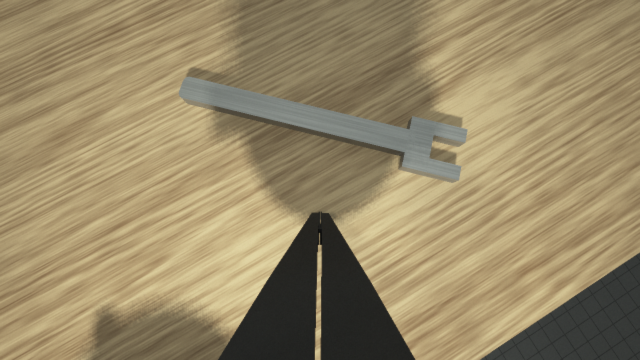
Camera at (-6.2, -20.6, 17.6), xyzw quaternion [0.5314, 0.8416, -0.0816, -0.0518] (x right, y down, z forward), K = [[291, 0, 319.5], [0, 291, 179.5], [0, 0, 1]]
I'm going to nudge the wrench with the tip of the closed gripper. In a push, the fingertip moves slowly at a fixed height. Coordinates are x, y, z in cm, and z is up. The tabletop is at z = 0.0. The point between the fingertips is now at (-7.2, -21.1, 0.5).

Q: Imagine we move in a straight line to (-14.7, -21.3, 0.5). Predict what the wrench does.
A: It slides, and turns counterclockwise by about 15° (seen from above).

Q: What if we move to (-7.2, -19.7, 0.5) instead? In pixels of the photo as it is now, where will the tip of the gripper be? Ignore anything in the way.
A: (341, 227)

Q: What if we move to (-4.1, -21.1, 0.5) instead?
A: (296, 268)

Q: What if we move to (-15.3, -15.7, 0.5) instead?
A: (454, 136)
